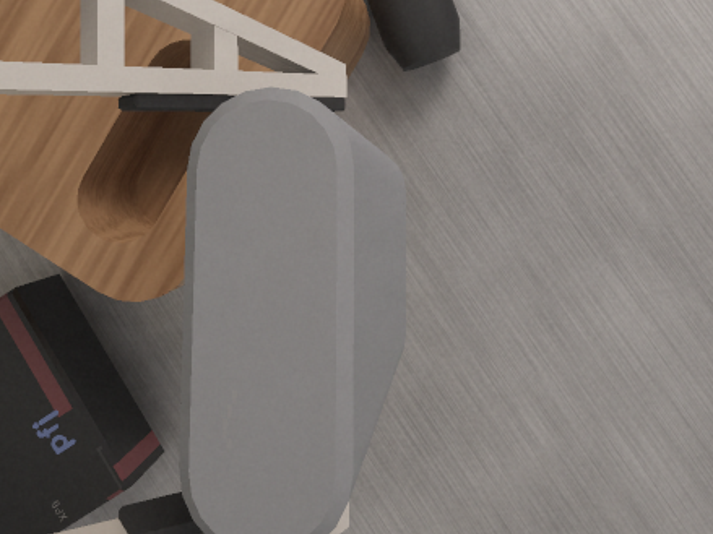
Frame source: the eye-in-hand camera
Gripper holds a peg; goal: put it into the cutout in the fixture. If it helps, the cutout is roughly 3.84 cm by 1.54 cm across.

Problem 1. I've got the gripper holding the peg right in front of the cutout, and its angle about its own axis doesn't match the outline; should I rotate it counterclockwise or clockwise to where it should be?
Rotate it 31° clockwise.
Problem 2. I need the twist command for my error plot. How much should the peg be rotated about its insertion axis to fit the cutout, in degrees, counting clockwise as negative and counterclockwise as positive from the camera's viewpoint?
-31°
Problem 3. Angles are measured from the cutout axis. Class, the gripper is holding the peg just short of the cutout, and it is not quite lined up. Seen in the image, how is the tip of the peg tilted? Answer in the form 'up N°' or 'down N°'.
down 4°
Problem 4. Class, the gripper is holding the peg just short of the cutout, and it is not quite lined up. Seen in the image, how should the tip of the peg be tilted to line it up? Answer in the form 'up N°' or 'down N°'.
up 4°
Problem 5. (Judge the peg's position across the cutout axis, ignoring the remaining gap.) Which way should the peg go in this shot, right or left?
It should go left.
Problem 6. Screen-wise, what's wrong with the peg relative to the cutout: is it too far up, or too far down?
It's too far down on the screen.
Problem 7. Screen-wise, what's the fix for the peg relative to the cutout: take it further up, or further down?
Take it further up on the screen.
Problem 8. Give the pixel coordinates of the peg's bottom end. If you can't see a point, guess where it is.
(364, 260)
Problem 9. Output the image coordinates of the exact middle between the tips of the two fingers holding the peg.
(332, 289)
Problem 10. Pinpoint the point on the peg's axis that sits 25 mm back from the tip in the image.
(344, 272)
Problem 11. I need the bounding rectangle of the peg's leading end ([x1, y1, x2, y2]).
[330, 158, 399, 365]
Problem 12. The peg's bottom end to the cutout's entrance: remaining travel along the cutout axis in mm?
1 mm
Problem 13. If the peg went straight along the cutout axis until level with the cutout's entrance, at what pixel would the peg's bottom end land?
(365, 259)
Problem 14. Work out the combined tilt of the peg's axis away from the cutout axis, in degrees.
4
